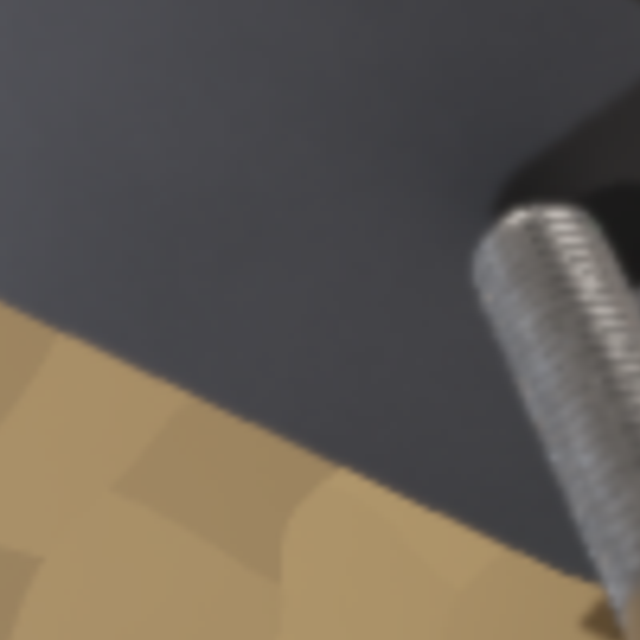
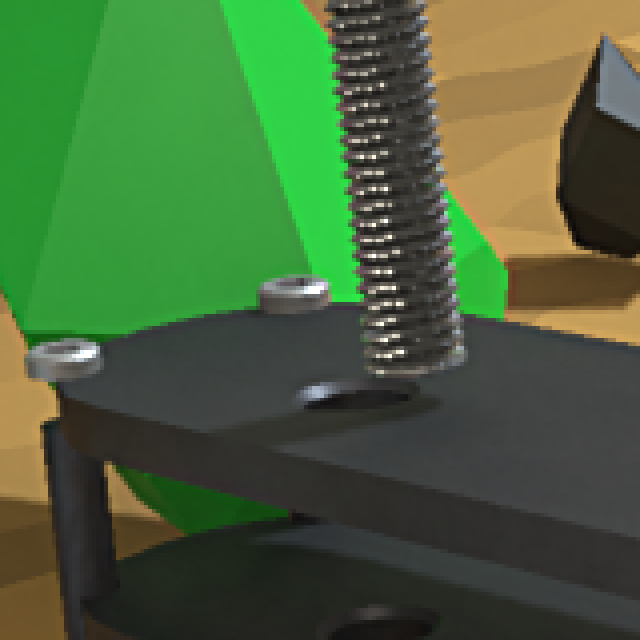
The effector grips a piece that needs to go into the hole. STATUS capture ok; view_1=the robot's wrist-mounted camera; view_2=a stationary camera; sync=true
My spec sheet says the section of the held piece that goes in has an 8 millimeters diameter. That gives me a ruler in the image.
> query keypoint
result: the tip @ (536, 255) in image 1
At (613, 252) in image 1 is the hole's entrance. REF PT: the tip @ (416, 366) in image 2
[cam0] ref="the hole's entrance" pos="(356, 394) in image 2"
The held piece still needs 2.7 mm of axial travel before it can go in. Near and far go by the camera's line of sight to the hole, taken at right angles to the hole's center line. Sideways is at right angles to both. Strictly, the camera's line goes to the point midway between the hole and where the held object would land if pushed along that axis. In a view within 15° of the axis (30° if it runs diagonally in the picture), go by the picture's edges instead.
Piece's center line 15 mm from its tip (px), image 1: (613, 419)
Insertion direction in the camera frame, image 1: [-0.02, -0.62, 0.79]
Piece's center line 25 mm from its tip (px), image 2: (379, 46)
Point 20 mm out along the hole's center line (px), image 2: (331, 144)
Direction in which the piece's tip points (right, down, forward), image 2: [0.13, 0.97, 0.19]
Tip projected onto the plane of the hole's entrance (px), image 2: (419, 400)
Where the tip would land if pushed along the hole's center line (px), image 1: (525, 229)
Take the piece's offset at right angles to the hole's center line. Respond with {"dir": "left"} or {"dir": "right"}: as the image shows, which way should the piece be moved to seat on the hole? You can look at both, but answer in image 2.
{"dir": "left"}
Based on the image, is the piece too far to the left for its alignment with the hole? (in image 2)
No
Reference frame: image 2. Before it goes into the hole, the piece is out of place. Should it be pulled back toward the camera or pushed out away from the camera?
Pushed out
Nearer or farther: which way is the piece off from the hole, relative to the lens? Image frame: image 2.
Nearer
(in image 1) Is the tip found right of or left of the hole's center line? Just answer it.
Left
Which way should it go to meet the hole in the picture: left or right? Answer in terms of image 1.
Right
